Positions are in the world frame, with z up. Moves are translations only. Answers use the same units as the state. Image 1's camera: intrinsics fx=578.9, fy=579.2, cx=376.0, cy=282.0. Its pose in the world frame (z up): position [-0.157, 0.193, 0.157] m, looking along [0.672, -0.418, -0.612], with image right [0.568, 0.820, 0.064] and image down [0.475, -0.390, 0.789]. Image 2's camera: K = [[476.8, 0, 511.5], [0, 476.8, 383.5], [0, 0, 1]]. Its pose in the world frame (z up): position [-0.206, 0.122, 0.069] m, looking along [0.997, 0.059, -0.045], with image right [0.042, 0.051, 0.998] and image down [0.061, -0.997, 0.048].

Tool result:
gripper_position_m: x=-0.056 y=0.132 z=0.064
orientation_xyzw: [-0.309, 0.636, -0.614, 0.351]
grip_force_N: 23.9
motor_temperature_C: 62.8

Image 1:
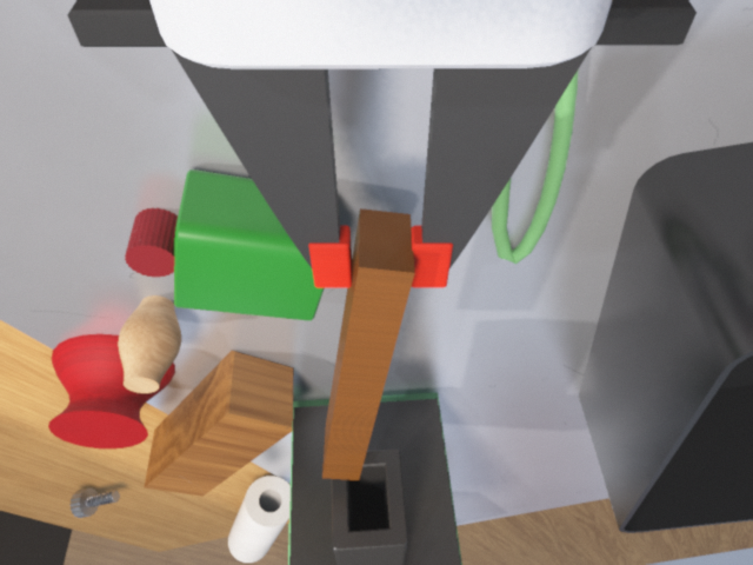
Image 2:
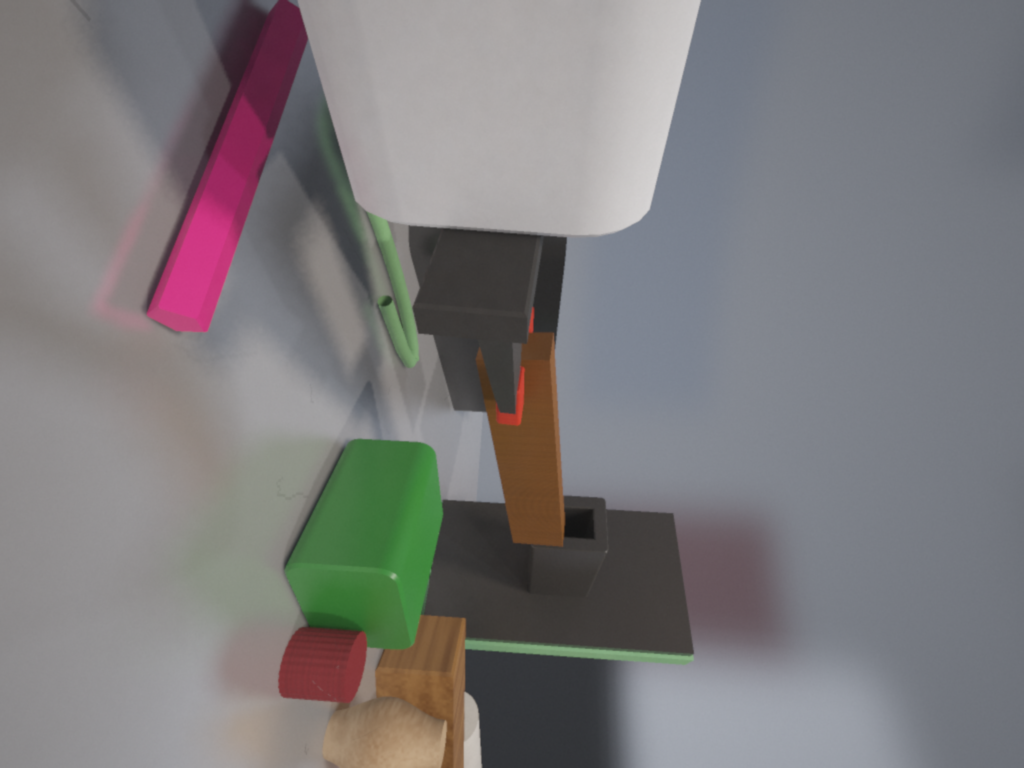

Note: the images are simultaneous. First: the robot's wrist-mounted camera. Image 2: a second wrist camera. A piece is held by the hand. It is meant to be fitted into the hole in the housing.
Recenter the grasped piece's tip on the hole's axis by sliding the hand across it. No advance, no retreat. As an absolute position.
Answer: x=-0.051 y=0.139 z=0.078
